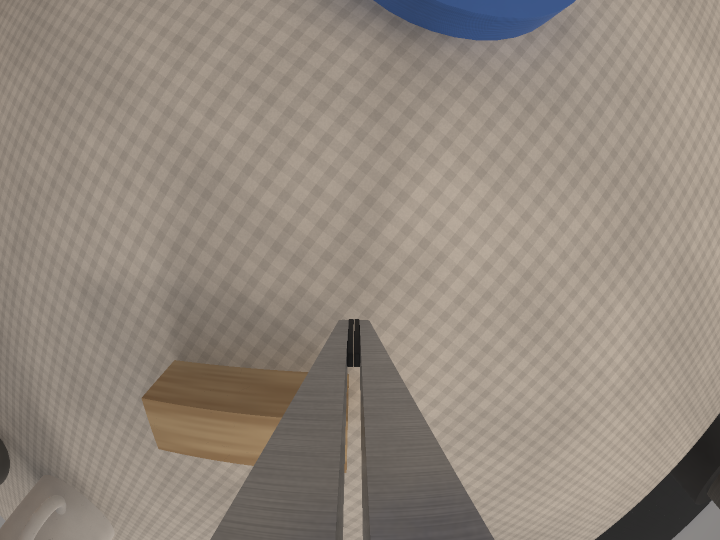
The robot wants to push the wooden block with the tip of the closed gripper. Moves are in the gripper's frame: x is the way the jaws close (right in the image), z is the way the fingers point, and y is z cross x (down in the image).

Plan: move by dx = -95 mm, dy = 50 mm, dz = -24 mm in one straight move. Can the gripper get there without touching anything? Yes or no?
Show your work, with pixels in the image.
Path of the gripper's tip: (354, 325) to (129, 441)
Height above the table: 15 mm to 39 mm
After 58 mm, a finger hits the wooden block at (210, 410).
Answer: No
